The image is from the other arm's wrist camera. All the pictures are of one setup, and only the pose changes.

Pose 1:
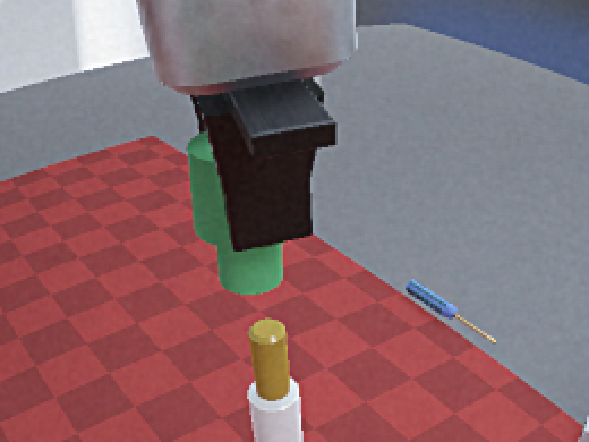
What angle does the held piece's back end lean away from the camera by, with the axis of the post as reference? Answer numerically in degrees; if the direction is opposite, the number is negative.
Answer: 4
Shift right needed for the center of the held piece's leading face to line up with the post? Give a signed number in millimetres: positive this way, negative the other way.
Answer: 3.6
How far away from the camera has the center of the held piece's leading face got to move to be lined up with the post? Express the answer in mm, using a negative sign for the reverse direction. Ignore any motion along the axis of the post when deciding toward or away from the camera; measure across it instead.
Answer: 1.5

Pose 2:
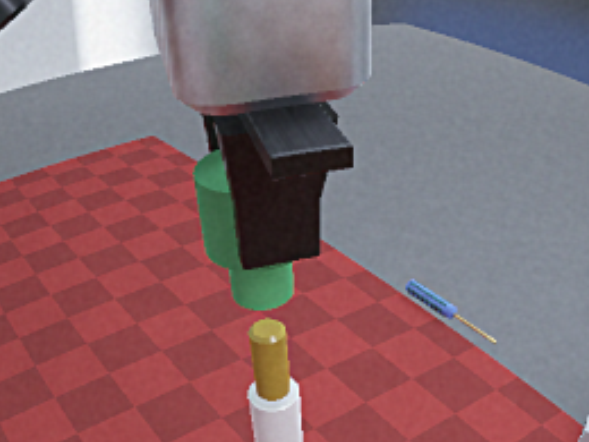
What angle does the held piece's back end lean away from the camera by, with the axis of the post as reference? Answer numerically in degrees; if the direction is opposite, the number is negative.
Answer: 0
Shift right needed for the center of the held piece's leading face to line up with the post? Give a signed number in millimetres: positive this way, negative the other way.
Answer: 0.0
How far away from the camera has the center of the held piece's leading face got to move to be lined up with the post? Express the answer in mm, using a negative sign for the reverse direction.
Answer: 0.0

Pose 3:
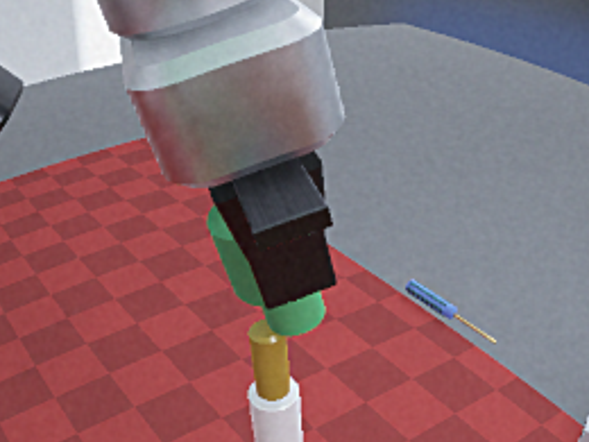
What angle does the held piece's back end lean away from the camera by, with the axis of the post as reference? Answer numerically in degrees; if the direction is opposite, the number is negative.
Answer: -2
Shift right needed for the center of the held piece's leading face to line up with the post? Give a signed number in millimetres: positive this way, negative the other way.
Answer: -11.2
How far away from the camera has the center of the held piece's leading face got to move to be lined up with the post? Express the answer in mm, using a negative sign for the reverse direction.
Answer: -2.6
